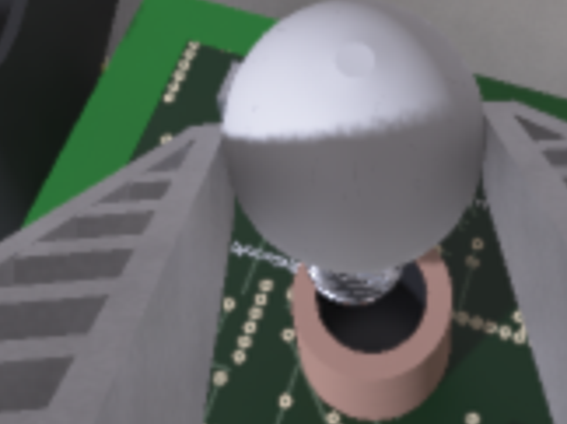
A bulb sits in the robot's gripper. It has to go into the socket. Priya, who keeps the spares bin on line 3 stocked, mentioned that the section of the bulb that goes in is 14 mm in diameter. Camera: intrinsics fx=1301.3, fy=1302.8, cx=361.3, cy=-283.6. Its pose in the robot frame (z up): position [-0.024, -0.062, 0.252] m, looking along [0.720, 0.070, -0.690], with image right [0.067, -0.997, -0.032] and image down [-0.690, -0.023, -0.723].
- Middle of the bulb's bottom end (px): [354, 253]
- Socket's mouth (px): [371, 295]
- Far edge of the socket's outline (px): [367, 240]
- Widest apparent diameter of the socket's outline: 114 px
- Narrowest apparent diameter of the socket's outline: 112 px
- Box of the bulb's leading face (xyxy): [304, 205, 404, 304]
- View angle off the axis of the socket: 22°
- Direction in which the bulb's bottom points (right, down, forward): [0.00, 0.73, 0.68]
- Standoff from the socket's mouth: 9.6 mm
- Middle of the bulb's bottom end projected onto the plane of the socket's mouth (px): [357, 284]
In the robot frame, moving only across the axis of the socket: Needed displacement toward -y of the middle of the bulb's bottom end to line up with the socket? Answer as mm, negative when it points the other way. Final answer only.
2.1
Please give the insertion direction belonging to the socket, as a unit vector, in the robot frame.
[0.00, 0.00, -1.00]
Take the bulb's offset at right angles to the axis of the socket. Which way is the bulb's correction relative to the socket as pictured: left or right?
Right
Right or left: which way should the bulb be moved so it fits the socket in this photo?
right
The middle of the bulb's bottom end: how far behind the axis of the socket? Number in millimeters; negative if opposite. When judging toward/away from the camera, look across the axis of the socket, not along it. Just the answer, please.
1.6
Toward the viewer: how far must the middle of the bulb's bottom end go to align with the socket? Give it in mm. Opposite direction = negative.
1.6
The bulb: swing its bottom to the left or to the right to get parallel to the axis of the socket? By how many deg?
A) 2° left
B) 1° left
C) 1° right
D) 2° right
D
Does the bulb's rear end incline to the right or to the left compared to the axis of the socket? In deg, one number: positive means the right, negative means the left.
2
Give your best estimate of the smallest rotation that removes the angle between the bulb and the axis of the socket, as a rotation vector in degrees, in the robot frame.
[-2, -1, 0]
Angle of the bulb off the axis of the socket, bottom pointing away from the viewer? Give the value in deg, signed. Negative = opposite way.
0
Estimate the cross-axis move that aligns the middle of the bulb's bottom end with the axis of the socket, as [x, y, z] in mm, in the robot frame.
[-1.3, -2.1, 0.0]
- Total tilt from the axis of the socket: 2°
